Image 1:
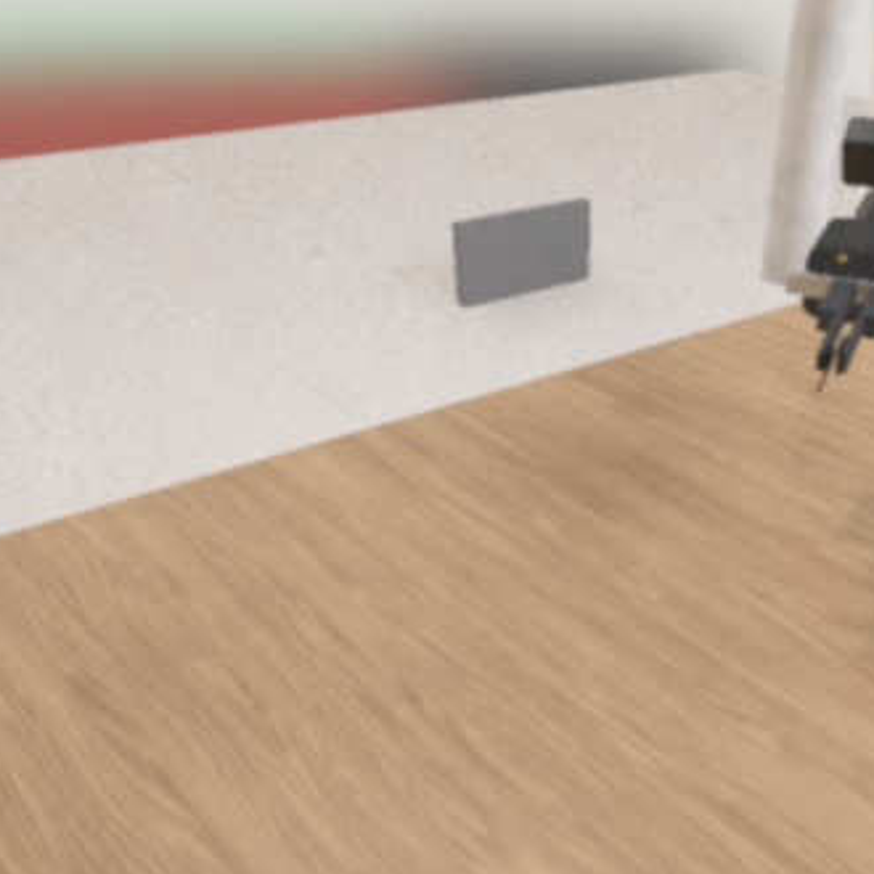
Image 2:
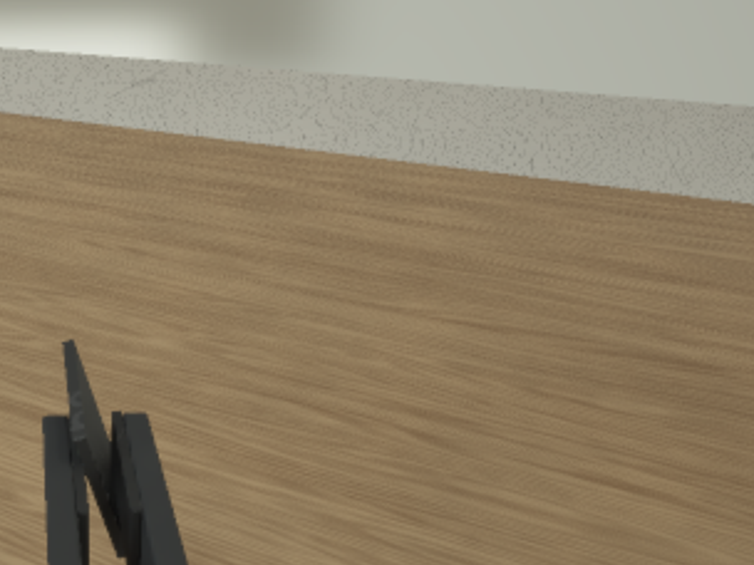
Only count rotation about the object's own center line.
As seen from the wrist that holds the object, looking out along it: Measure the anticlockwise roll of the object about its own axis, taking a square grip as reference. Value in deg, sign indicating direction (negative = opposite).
17
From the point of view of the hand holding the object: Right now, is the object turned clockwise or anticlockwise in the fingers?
anticlockwise
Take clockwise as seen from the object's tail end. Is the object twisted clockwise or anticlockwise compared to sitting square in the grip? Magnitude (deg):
anticlockwise, 17 deg
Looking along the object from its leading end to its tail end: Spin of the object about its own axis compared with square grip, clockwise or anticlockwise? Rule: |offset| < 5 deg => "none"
clockwise
